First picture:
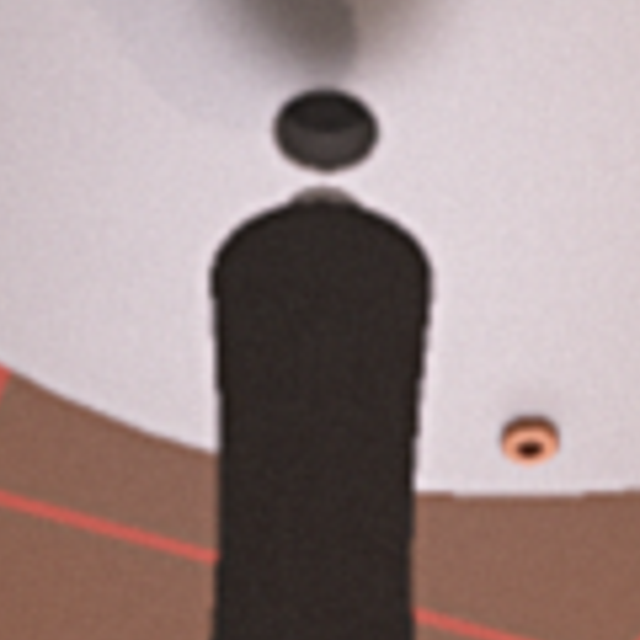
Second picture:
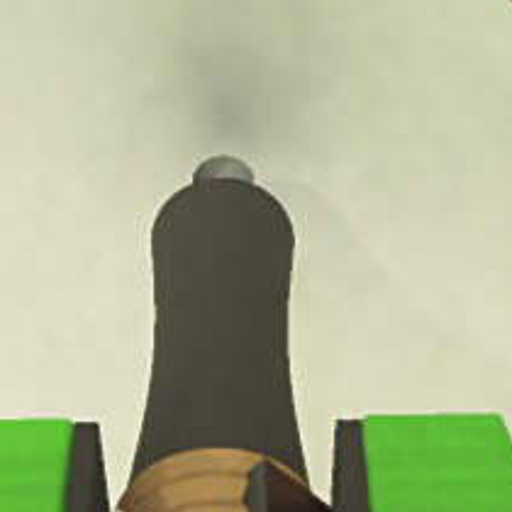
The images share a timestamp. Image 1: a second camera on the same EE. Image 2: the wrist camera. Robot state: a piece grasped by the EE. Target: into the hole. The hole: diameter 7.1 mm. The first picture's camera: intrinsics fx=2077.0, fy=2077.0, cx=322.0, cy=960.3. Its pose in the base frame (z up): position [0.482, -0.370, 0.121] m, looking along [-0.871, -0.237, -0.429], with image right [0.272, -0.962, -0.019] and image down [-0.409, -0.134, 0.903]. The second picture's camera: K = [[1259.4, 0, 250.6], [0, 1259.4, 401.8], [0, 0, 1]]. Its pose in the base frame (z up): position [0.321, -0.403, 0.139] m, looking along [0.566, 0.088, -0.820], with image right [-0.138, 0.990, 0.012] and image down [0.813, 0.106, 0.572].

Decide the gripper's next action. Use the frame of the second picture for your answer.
It's lined up and straight, so slide it straight in.
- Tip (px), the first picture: [323, 219]
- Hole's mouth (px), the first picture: [325, 132]
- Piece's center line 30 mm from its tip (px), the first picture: [313, 592]
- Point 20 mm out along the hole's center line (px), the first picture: [319, 361]
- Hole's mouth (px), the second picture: [223, 186]
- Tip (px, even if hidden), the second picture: [223, 218]
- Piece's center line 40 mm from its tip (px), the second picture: [219, 443]
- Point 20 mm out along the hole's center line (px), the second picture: [222, 274]
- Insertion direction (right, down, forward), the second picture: [-0.01, -0.57, 0.82]
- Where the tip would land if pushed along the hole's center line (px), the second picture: [223, 186]
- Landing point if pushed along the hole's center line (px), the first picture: [325, 132]
